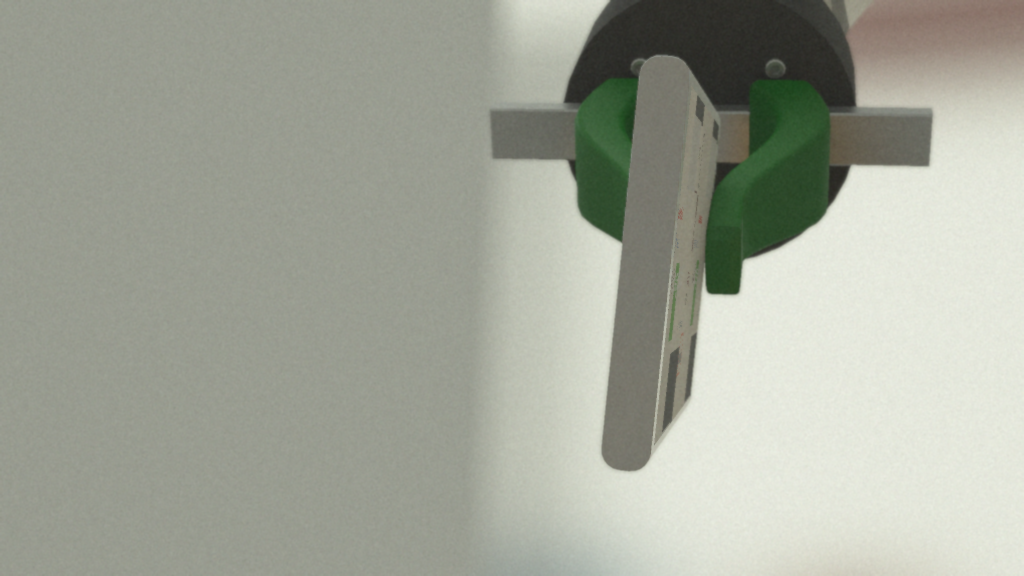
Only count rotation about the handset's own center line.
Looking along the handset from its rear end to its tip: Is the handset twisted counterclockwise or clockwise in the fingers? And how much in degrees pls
4.2 degrees counterclockwise

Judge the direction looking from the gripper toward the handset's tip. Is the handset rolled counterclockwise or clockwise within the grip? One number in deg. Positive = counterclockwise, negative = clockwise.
4.2

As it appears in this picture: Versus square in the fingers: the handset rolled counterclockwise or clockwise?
clockwise

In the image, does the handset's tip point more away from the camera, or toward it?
toward
